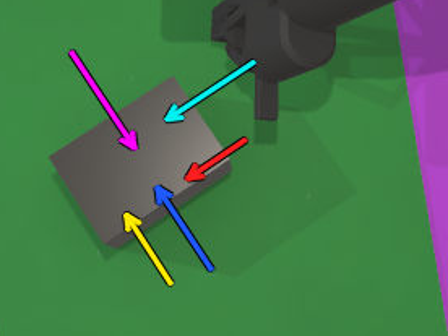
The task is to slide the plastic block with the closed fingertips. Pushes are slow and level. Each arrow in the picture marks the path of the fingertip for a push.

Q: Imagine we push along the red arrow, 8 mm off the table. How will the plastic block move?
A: It slides, and turns clockwise by about 25° (seen from above).
